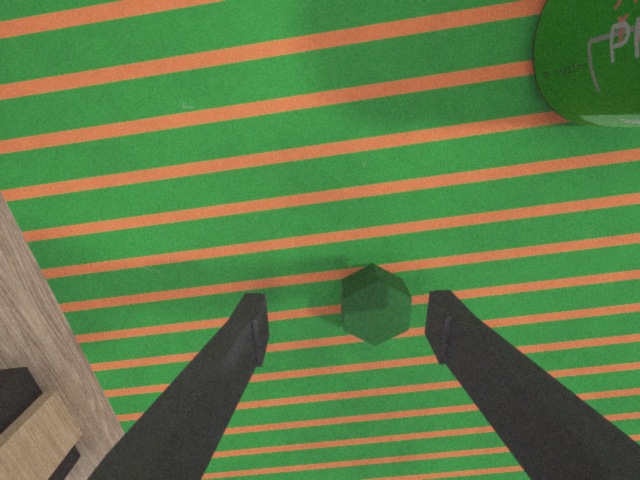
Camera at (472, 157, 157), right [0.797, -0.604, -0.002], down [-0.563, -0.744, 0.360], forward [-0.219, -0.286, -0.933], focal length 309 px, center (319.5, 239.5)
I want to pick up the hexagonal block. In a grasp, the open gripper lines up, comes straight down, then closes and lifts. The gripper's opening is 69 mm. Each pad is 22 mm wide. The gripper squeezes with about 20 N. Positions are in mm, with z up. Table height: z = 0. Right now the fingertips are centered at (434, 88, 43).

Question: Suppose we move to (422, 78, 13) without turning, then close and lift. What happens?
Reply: A finger hits the hexagonal block on the way in.
